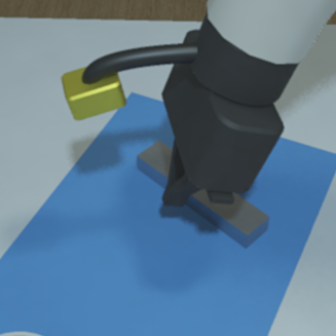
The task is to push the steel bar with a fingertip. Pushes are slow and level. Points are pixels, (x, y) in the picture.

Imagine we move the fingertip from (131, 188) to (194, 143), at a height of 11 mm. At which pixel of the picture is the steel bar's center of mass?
(200, 191)

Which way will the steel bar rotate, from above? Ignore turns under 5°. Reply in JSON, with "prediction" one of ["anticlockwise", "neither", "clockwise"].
{"prediction": "clockwise"}
